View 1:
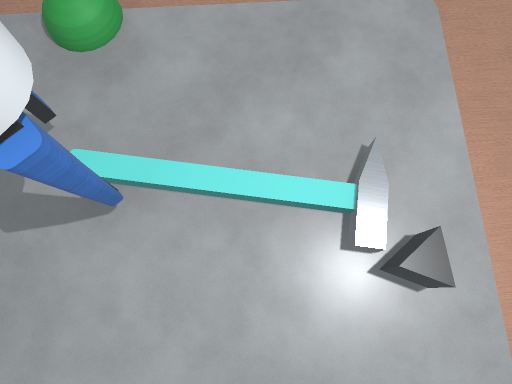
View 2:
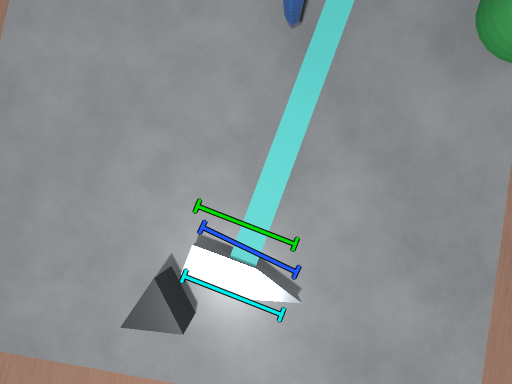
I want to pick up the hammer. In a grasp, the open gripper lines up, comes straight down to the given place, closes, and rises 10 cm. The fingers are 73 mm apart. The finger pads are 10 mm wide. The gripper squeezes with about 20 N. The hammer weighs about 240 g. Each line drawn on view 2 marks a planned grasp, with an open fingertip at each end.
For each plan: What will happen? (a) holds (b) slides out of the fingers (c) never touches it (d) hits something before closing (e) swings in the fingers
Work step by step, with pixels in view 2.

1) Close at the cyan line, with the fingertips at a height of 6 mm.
Open fingertips: (183, 276) and (281, 314)
Way in: a finger hits the triangular block at (161, 291).
Answer: d
